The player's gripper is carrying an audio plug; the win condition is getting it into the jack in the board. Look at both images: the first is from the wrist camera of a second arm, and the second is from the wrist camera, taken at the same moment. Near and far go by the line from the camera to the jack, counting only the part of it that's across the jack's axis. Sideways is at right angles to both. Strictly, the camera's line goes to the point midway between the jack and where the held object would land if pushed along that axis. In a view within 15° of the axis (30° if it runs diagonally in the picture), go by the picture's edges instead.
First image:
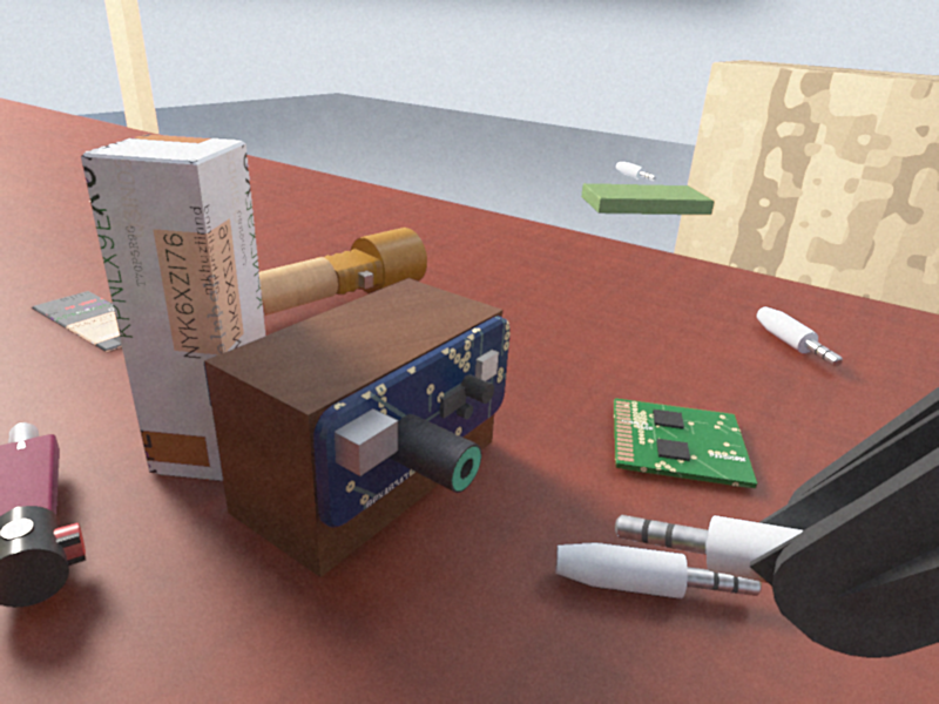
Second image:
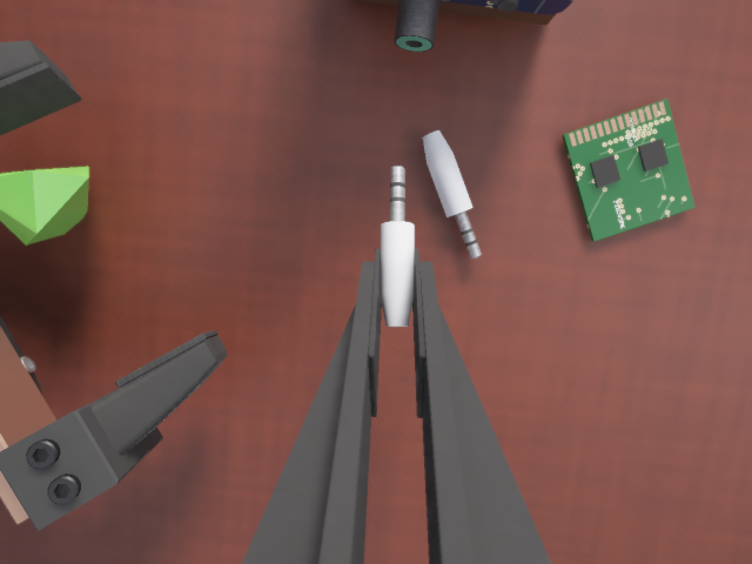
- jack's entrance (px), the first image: (466, 468)
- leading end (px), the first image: (617, 526)
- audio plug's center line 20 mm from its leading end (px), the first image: (757, 552)
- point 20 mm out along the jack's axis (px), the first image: (564, 516)
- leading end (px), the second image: (397, 167)
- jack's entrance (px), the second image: (413, 43)
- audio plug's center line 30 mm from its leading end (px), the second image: (397, 294)
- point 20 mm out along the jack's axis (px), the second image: (402, 131)
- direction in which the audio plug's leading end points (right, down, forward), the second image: [0.01, -0.99, 0.12]
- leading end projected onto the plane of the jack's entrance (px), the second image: (413, 37)
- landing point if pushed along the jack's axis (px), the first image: (466, 453)
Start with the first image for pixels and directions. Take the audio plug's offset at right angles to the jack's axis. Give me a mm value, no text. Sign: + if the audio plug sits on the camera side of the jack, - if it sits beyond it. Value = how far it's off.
3
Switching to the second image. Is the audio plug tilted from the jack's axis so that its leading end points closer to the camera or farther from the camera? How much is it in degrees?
farther, 14 degrees
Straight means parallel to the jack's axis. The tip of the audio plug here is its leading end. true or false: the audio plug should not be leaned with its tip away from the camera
true
